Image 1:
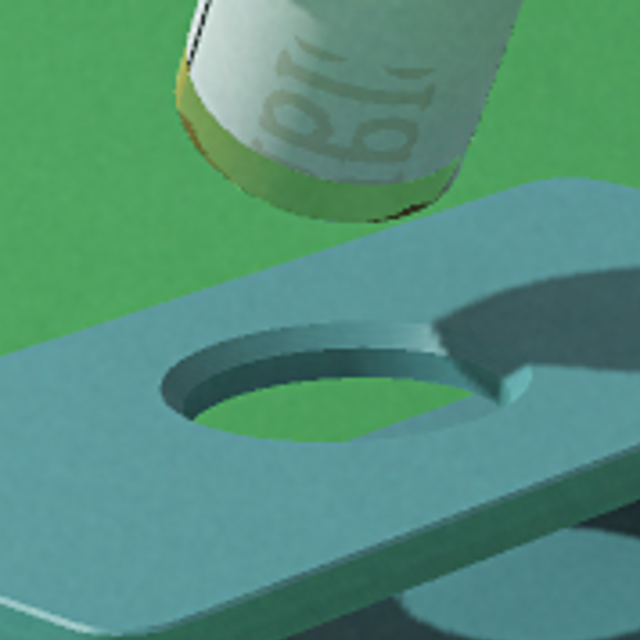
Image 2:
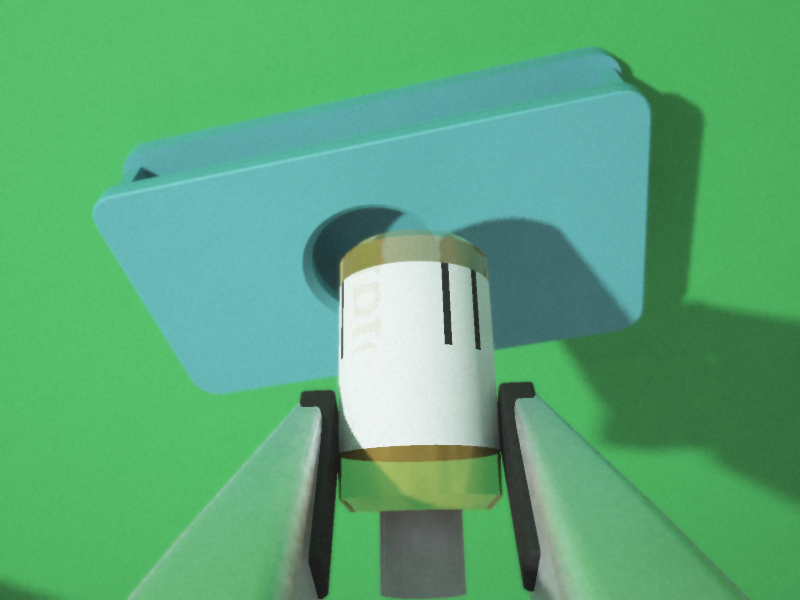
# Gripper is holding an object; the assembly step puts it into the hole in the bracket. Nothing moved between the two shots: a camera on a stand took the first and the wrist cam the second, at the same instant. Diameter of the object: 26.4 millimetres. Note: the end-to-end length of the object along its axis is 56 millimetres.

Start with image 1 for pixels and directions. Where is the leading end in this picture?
(315, 133)

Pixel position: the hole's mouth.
(345, 379)

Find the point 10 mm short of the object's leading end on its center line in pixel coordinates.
(343, 49)

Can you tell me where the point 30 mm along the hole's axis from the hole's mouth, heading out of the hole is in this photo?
(332, 42)

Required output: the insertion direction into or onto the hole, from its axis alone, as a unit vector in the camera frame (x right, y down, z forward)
[0.05, 0.91, 0.41]

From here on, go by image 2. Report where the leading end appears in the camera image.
(413, 256)

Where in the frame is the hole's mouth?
(376, 267)

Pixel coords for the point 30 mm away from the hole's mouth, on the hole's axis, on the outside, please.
(373, 366)

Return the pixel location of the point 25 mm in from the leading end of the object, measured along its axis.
(417, 392)

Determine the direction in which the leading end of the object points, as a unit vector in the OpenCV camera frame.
[-0.02, -0.94, 0.34]

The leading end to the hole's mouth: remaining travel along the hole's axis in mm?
17.2 mm

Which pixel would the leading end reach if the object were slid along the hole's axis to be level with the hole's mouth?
(410, 206)

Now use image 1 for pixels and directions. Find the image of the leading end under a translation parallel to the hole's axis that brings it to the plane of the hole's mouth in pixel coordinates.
(322, 319)

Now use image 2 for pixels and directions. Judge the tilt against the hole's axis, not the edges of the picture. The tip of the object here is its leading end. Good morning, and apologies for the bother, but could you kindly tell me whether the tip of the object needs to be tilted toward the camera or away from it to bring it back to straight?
Away

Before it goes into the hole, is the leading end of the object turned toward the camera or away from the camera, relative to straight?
toward

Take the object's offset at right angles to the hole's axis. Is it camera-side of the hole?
Yes.

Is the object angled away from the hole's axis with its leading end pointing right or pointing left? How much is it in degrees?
1° left

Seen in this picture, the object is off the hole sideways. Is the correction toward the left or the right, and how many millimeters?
Toward the left, 7.4 mm

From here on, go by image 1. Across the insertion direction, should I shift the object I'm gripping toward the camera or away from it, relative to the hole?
I should shift it toward the camera.

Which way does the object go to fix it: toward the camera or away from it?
Toward the camera, 17.1 mm.
